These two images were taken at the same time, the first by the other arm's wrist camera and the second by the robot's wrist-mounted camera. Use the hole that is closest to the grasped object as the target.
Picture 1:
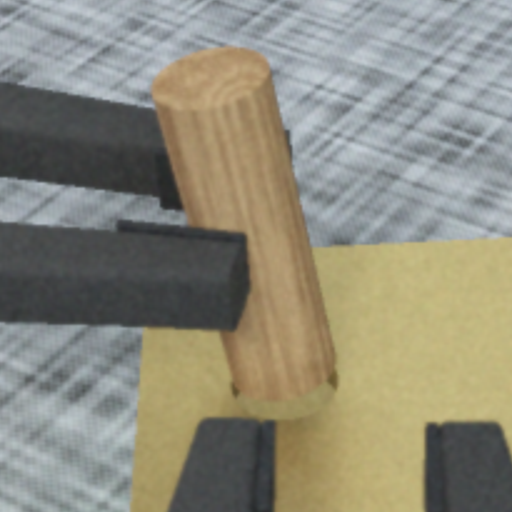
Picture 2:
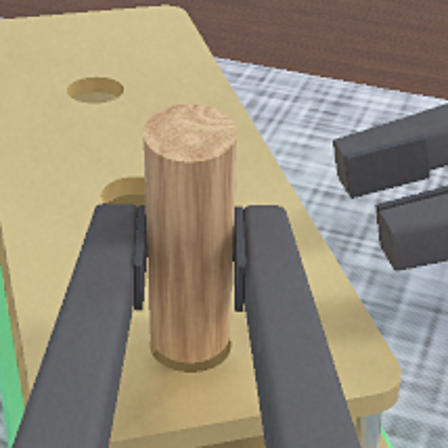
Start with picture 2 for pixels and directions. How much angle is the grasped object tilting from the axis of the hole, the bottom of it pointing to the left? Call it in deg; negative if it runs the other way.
-1
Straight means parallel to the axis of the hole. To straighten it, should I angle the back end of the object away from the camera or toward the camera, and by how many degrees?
Away from the camera, 8 degrees
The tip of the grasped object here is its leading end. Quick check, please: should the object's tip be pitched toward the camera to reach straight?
Yes
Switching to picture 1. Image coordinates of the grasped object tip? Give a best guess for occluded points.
(283, 365)
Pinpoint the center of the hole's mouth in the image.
(284, 382)
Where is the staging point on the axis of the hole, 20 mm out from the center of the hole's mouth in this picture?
(277, 277)
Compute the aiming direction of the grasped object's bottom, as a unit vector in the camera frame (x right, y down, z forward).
[0.16, 0.79, 0.59]
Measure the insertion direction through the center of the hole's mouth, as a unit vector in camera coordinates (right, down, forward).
[0.01, 0.78, 0.63]
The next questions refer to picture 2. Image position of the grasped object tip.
(190, 331)
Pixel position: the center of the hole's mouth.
(190, 344)
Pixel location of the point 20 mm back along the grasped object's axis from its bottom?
(190, 256)
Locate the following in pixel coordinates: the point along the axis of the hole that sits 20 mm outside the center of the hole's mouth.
(191, 260)
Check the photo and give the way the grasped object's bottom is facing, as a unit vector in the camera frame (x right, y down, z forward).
[-0.01, 0.80, 0.60]
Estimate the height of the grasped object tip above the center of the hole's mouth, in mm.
3.3
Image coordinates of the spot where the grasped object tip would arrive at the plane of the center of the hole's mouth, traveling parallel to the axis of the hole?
(190, 344)
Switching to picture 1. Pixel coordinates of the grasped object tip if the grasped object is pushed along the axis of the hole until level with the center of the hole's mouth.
(284, 381)
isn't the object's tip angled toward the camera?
yes
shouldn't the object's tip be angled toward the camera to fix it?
no
